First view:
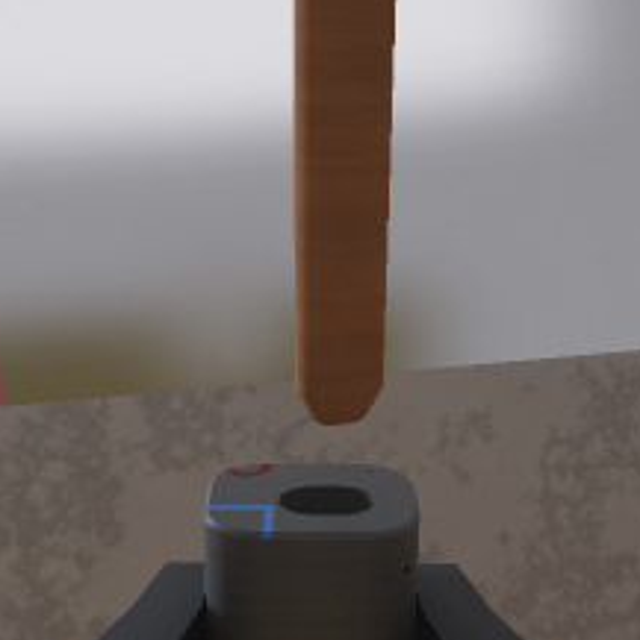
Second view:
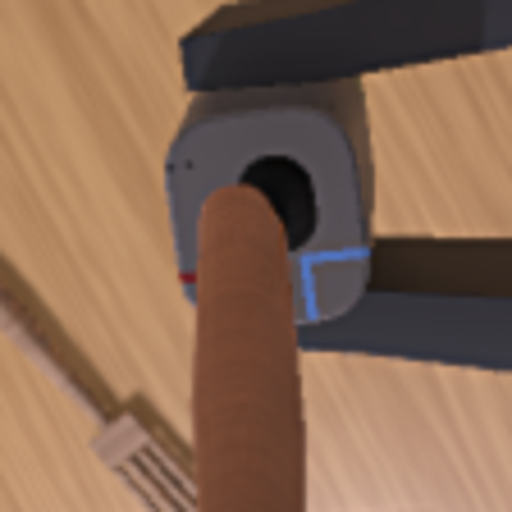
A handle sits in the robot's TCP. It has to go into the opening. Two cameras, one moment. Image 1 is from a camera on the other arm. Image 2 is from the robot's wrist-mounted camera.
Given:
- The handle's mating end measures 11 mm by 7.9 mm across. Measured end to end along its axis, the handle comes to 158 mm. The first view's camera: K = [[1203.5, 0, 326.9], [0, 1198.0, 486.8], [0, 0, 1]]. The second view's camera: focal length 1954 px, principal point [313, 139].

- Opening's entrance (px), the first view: [326, 500]
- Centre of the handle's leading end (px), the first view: [338, 416]
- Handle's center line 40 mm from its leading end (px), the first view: [343, 79]
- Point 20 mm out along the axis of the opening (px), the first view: [328, 344]
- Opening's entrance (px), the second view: [277, 204]
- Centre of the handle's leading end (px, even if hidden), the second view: [243, 220]
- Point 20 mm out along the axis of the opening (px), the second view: [264, 257]
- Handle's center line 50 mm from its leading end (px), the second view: [247, 382]
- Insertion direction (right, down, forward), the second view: [0.05, -0.25, 0.97]
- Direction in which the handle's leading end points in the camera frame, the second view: [-0.04, -0.24, 0.97]
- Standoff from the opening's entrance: 0.0100 m
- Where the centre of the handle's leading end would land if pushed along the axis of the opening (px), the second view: [250, 195]
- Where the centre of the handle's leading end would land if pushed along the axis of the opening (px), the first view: [337, 490]

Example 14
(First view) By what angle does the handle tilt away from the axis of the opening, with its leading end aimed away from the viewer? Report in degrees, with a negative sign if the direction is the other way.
5

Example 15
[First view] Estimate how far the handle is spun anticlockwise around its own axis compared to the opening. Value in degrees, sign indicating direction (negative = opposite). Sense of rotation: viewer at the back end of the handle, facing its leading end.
23

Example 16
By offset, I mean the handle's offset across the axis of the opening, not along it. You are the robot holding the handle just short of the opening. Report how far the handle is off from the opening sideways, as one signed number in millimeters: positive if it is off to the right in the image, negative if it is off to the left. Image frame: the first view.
+1.3 mm

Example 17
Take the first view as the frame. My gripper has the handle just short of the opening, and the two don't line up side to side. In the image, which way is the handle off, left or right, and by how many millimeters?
Right, 1.3 mm

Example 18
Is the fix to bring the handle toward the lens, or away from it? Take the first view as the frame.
Toward the lens, 3.0 mm.

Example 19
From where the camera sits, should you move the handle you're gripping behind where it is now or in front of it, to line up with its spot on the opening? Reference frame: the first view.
In front
